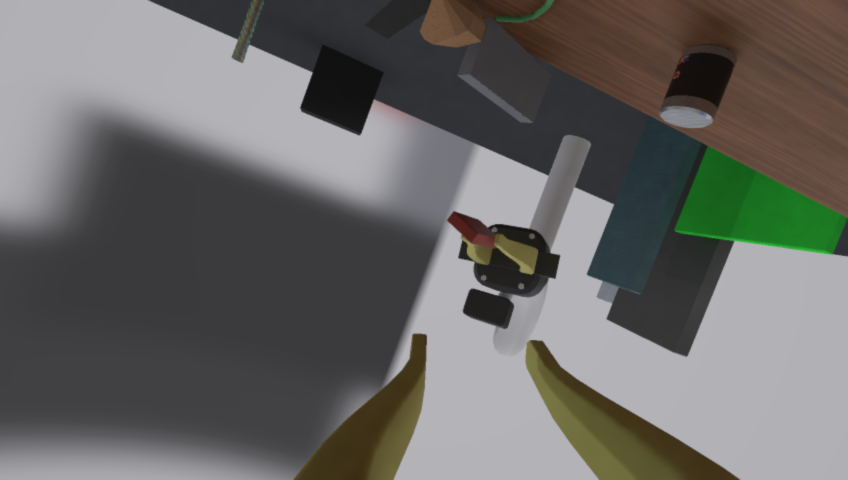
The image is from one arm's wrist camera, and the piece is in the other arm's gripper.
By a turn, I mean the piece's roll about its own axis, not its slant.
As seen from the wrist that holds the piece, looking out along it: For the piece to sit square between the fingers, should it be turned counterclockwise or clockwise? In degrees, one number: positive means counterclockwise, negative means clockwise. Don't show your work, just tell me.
-29.8
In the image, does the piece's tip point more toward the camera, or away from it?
Toward
